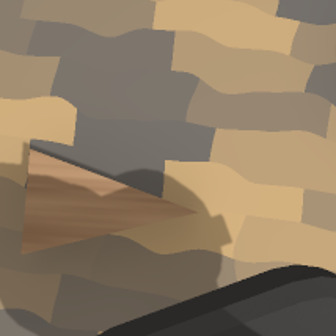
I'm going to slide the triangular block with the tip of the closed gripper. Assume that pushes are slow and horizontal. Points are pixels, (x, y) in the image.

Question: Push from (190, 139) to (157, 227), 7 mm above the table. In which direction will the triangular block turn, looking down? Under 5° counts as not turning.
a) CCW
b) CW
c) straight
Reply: b
